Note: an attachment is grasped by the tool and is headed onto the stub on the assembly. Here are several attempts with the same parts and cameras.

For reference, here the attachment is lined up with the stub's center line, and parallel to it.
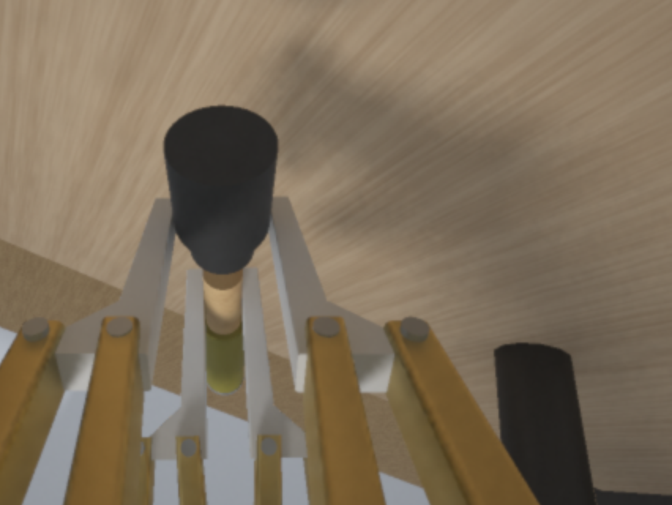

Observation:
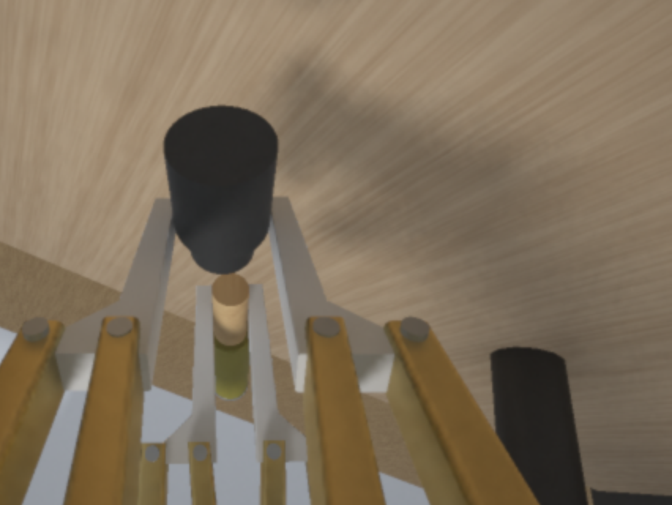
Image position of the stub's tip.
(230,289)
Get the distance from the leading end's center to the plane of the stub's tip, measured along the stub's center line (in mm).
28.6

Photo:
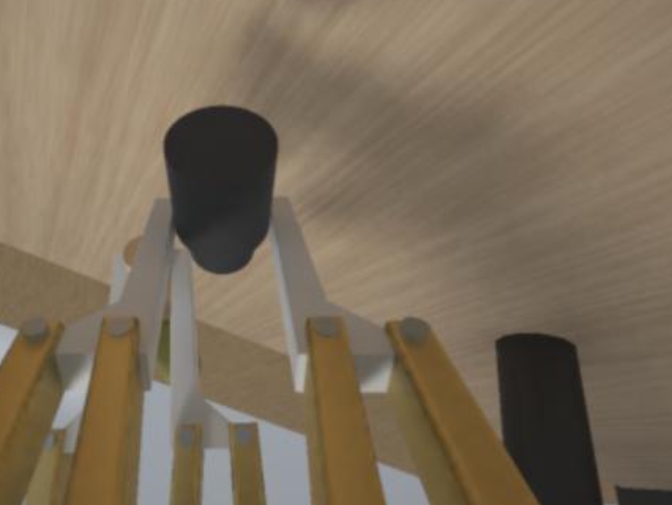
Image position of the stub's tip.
(144,252)
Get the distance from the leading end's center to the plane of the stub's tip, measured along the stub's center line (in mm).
0.5
